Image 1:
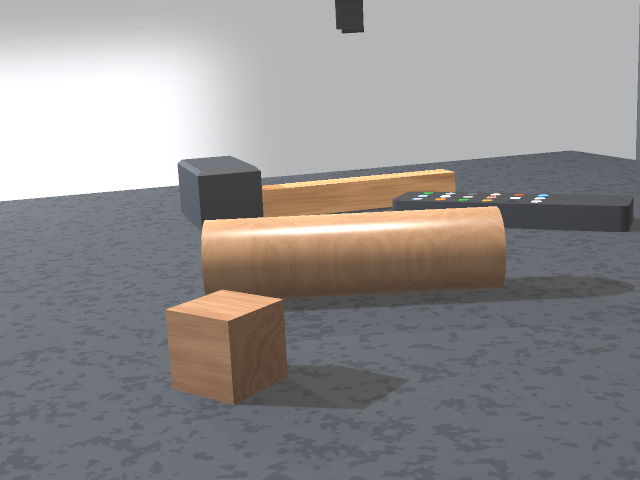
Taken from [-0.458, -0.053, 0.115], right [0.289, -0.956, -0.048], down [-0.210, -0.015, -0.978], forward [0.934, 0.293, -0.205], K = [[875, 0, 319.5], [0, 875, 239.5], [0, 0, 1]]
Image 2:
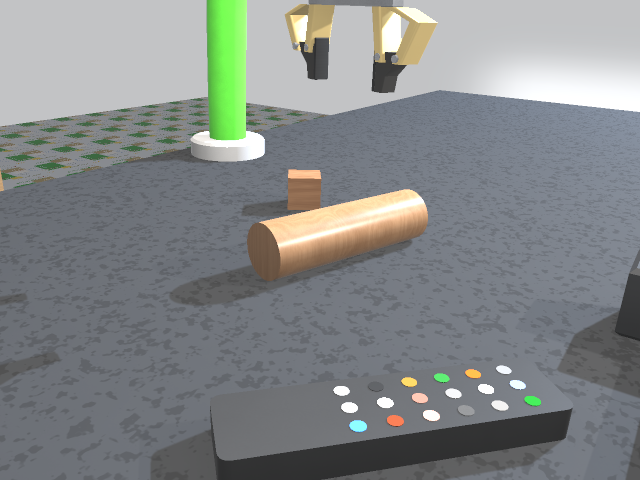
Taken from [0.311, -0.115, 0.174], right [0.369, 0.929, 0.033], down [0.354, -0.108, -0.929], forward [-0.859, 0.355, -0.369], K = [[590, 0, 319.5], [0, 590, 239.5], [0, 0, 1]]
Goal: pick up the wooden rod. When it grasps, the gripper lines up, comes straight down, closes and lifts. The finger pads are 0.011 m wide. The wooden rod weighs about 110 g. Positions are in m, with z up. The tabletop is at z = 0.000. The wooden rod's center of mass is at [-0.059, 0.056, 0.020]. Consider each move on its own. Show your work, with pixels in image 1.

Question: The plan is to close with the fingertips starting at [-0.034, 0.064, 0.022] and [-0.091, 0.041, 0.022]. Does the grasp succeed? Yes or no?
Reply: Open fingertips: [348, 240] and [366, 267]
Their height above the table: 0.022 m
Way in: clear.
The fingers overlap it by 0.018 m from their tips.
Width at the pads: 0.039 m
Once gripped, the pads press on it about 10° from head-on.
Weight: about 110 g
Center of mass: [352, 254], 0.002 m horizontally from the middle of where it's gripped
The pads can hold that.
Answer: Yes

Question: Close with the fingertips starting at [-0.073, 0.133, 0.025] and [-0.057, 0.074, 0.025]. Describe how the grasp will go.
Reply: Open fingertips: [193, 248] and [316, 243]
Their height above the table: 0.025 m
Way in: a finger hits the wooden rod at [332, 214].
Answer: A finger hits the wooden rod on the way in.

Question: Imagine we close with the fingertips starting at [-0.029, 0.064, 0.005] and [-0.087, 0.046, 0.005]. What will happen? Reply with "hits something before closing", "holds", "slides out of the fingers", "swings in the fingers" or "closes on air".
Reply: Open fingertips: [352, 269] and [359, 300]
Their height above the table: 0.005 m
Way in: clear.
The fingers overlap it by 0.035 m from their tips.
Width at the pads: 0.039 m
Once gripped, the pads press on it head-on.
Weight: about 110 g
Center of mass: [352, 254], 0.001 m horizontally from the middle of where it's gripped
The pads can hold that.
Answer: holds

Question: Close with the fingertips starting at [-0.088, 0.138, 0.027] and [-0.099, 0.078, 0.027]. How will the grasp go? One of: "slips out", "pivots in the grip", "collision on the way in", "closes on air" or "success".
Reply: Open fingertips: [169, 250] and [280, 257]
Their height above the table: 0.027 m
Way in: clear.
The fingers overlap it by 0.012 m from their tips.
They meet a corner or a slope.
That's too steep for friction to hold.
Answer: slips out

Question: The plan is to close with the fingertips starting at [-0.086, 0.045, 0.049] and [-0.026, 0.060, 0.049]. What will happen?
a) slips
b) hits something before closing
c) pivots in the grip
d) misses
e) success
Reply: Open fingertips: [356, 204] and [358, 184]
Their height above the table: 0.049 m
Way in: clear.
Between the pads: nothing. They close 0.009 m short of it.
Answer: d
